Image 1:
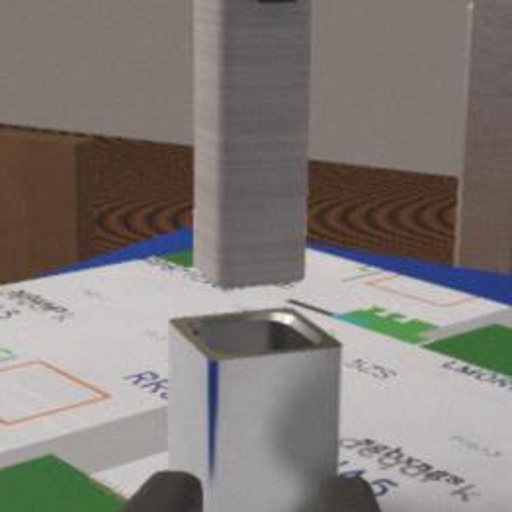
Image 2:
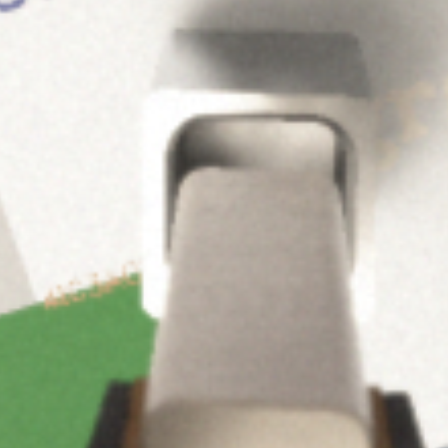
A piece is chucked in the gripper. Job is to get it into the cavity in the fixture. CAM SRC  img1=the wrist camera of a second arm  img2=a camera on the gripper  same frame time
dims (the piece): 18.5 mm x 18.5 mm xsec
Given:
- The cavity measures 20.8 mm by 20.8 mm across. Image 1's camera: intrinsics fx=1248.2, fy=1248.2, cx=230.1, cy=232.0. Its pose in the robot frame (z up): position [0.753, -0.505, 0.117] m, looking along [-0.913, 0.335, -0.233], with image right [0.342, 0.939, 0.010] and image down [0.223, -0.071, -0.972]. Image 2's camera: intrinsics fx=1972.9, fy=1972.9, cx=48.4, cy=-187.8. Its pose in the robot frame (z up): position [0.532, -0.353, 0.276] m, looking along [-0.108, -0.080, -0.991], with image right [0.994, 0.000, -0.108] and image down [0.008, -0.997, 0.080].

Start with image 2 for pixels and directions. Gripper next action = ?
Shift the piece 1.1 mm towards the camera. Then slide it straight in.
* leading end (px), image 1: x=248, y=274
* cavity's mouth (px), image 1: x=253, y=332
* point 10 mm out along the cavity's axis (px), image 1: x=254, y=283
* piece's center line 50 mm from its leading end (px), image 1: x=252, y=16
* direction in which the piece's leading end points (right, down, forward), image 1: [-0.01, 0.97, 0.23]
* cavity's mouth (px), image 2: x=259, y=207
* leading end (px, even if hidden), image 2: x=258, y=246
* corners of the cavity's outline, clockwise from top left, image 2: x=173, y=120, x=347, y=125, x=345, y=295, x=172, y=289
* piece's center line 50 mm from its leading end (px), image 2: x=257, y=412
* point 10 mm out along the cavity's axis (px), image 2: x=258, y=231
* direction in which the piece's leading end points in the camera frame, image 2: [0.11, -0.08, 0.99]
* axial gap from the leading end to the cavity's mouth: 12.0 mm
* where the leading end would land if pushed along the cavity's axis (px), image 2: x=259, y=217
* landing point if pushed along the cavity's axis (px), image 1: x=247, y=332
